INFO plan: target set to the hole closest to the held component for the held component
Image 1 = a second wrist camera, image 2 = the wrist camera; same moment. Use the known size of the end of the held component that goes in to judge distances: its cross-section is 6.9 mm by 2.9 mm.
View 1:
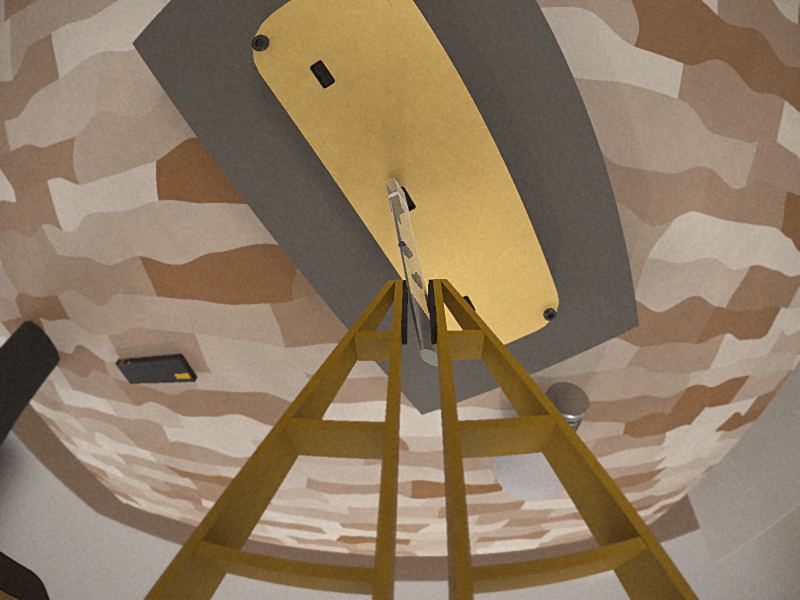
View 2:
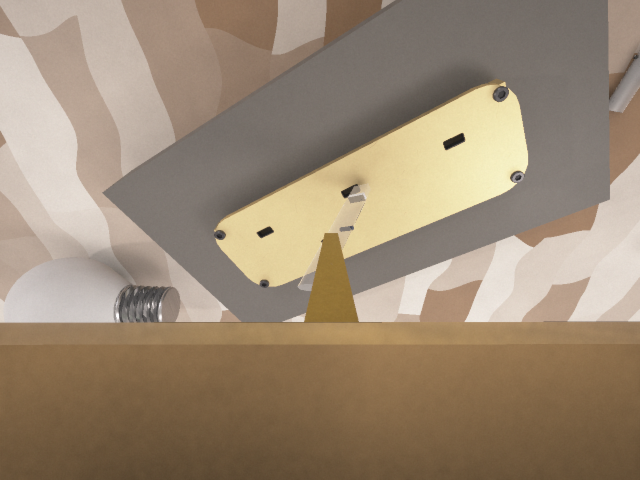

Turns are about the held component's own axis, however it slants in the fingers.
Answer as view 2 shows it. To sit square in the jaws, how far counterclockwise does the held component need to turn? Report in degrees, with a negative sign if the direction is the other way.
-23
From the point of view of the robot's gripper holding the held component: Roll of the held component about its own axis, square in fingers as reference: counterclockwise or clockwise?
Counterclockwise
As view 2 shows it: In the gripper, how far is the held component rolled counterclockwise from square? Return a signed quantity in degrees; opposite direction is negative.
23
